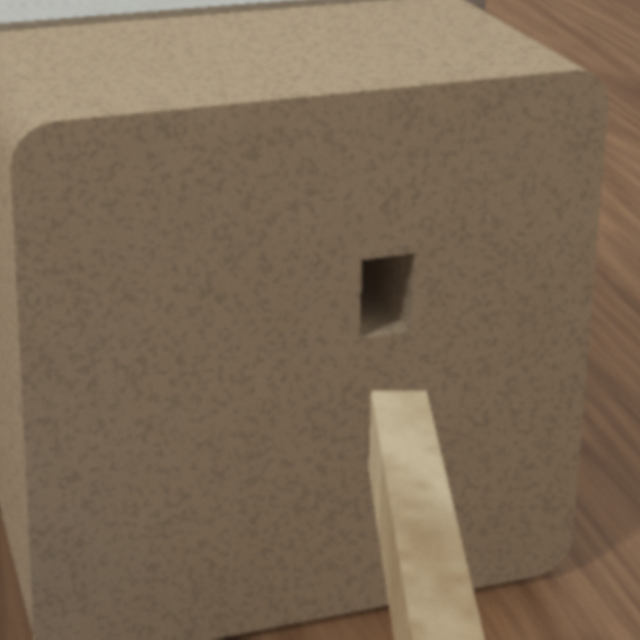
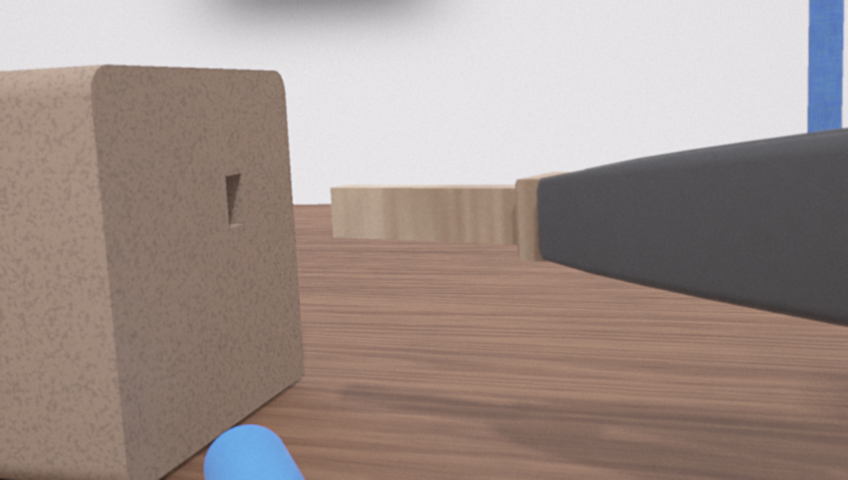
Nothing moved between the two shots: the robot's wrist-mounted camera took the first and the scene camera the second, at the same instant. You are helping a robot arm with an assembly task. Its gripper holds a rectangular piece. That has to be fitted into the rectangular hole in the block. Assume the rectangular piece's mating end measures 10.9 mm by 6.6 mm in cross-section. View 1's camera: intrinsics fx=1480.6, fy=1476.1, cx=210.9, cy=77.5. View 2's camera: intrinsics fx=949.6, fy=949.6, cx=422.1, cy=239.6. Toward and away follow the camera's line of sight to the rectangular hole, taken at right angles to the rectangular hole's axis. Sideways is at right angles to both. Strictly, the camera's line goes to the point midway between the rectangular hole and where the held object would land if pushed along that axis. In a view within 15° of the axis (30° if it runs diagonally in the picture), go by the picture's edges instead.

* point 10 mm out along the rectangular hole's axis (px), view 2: [273, 199]
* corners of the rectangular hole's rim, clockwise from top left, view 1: [361, 259], [414, 252], [411, 331], [359, 338]
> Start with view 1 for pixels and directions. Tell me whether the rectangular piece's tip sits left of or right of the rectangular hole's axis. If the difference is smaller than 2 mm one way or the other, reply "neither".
left
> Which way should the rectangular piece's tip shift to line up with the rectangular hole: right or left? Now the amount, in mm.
right, 10.2 mm
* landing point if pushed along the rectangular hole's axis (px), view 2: [211, 212]
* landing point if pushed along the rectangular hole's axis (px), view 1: [309, 315]
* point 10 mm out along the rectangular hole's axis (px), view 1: [415, 327]
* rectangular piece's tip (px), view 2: [340, 210]
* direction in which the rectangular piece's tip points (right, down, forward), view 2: [-0.83, -0.03, 0.55]
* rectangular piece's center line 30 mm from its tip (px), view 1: [426, 586]
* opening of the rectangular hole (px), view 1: [386, 296]
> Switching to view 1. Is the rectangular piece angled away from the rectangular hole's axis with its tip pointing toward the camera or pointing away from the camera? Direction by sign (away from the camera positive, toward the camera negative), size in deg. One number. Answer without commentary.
11
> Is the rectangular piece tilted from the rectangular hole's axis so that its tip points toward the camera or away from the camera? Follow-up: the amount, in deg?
away, 11°
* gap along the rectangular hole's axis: 31.7 mm
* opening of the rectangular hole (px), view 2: [235, 200]
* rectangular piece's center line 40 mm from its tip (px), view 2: [500, 214]
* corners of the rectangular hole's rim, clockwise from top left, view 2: [225, 176], [241, 173], [244, 223], [229, 228]
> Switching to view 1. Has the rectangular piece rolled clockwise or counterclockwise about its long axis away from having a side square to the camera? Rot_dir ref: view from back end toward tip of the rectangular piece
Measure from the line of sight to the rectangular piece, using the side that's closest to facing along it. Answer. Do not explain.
clockwise
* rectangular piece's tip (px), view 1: [397, 430]
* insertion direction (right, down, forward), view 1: [-0.27, -0.30, 0.91]
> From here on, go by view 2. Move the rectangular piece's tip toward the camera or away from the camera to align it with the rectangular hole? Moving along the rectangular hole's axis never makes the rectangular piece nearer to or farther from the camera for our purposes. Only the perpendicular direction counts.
away
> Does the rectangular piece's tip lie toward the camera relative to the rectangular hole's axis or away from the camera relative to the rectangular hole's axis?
toward
